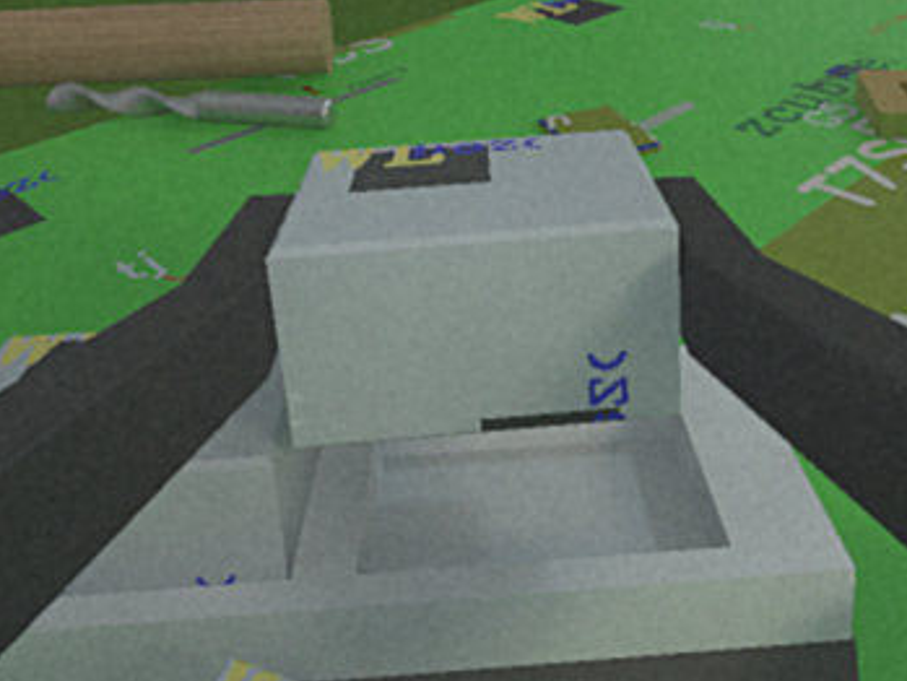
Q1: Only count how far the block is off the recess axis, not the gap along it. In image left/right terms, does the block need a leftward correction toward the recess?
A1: No
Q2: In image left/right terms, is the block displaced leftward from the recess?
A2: Yes
